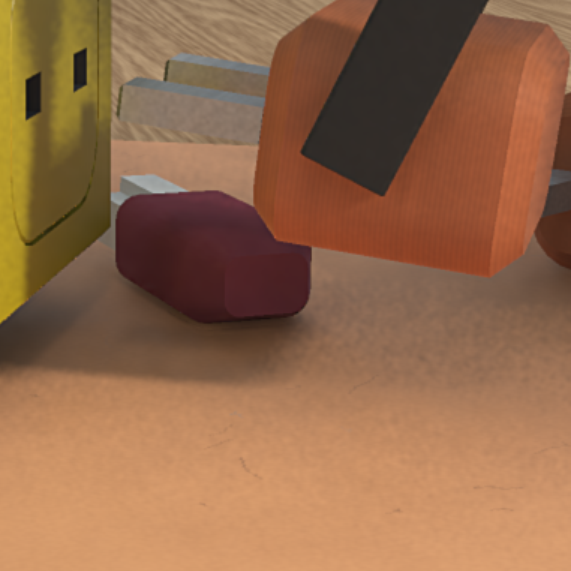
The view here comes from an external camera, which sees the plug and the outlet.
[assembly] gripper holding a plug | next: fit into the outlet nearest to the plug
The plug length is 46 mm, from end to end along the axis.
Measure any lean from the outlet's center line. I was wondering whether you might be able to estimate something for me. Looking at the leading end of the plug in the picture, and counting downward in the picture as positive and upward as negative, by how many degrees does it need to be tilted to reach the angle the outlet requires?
+7°
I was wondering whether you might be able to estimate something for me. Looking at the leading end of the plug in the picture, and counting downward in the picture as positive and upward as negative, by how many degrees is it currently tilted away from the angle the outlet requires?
-7°
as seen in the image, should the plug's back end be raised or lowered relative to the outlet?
it should be raised.
